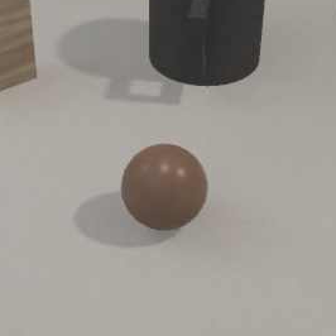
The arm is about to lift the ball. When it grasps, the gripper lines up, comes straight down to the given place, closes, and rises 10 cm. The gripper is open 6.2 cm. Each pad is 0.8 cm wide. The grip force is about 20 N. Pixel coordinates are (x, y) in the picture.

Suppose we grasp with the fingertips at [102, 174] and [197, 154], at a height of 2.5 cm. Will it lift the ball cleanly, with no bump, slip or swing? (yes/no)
no
